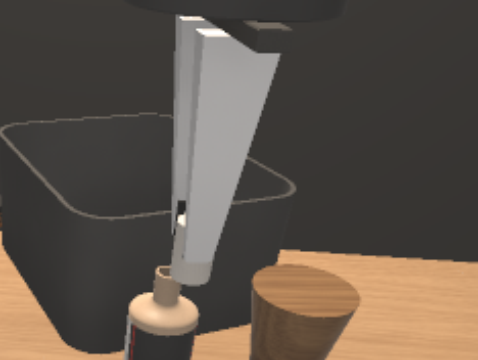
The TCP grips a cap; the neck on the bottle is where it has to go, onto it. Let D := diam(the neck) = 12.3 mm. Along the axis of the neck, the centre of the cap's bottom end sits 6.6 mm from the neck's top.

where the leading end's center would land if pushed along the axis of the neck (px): (187, 288)
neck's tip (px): (169, 271)
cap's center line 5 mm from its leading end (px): (191, 265)
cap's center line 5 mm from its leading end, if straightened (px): (191, 265)
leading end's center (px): (189, 275)
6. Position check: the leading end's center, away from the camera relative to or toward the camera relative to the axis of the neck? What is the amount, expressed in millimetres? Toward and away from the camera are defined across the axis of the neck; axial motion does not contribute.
13.3 mm toward
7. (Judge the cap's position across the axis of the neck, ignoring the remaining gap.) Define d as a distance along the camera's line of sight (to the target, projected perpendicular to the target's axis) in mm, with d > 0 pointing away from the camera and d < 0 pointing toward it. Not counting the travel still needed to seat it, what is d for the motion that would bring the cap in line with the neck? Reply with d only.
13.3
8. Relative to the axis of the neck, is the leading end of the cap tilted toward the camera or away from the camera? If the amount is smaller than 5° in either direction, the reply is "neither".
neither
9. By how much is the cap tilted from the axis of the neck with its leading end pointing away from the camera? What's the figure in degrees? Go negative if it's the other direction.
0.0
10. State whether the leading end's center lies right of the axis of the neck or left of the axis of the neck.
right
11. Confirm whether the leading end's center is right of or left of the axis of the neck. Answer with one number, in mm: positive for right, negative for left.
9.0
